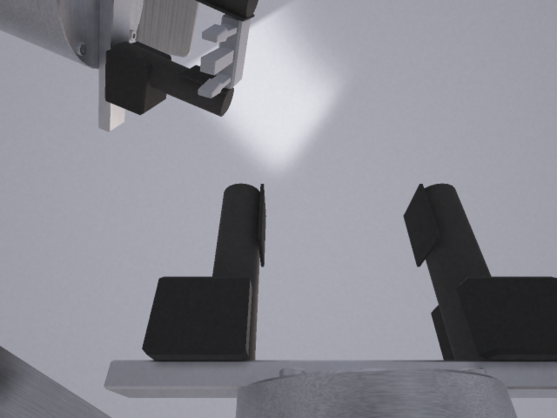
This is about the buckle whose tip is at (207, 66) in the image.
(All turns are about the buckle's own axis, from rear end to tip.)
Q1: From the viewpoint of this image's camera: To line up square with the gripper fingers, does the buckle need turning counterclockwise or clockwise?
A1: clockwise
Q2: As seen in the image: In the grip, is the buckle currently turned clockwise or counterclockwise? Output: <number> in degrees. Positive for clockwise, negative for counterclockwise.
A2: -7.2
